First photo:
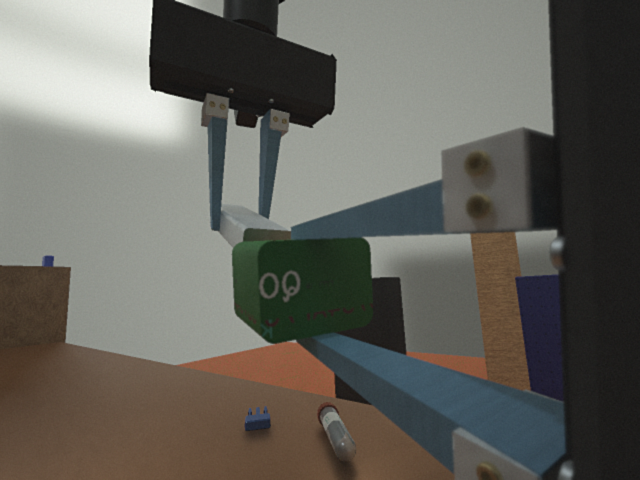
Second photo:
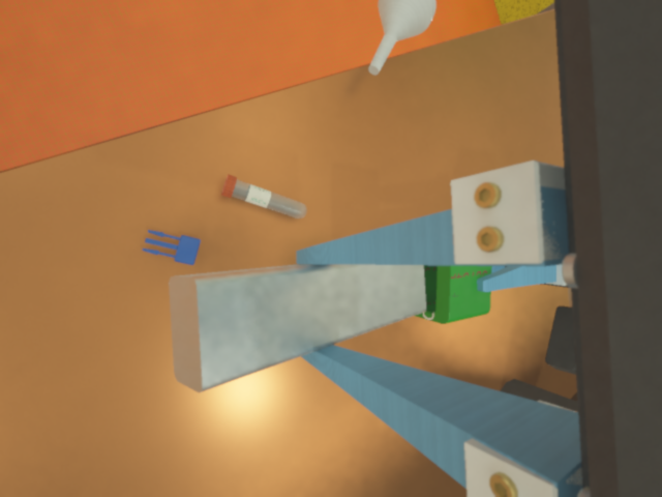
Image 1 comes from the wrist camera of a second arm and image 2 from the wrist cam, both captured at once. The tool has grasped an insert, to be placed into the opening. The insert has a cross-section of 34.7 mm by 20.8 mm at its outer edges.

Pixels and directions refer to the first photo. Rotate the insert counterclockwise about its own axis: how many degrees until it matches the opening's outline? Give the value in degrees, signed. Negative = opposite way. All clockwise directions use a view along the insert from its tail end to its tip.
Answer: -6
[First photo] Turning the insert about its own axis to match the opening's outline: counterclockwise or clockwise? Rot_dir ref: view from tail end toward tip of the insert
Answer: Clockwise
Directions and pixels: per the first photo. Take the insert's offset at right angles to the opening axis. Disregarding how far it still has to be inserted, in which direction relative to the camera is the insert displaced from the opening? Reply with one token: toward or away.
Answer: away
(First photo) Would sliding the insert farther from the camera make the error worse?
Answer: Yes
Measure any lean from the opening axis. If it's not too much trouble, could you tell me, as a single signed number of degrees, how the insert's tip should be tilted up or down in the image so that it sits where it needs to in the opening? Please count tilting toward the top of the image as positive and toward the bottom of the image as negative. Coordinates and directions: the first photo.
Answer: +13°
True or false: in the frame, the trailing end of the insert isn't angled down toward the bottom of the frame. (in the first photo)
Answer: True
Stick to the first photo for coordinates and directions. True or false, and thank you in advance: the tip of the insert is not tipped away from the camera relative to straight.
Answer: False
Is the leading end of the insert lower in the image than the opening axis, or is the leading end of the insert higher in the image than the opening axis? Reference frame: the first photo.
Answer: Higher
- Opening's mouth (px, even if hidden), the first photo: (276, 281)
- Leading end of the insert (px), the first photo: (268, 245)
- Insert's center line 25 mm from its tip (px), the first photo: (257, 237)
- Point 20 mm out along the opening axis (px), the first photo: (265, 278)
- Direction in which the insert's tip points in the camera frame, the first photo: [0.45, 0.22, -0.87]
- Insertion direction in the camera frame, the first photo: [0.45, -0.01, -0.89]
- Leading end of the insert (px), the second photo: (409, 283)
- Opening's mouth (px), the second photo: (423, 286)
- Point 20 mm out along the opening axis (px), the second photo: (403, 288)
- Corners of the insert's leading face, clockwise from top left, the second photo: (392, 255), (422, 253), (426, 313), (396, 310)
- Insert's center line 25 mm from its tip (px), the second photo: (385, 288)
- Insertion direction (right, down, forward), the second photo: [0.84, -0.03, 0.55]
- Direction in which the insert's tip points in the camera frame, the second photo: [0.69, -0.04, 0.73]
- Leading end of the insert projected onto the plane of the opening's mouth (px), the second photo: (446, 278)
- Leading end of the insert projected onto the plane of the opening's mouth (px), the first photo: (288, 245)
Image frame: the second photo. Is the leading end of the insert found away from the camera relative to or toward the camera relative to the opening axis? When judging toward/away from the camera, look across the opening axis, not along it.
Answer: Toward
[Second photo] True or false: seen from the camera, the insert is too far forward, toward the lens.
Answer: True
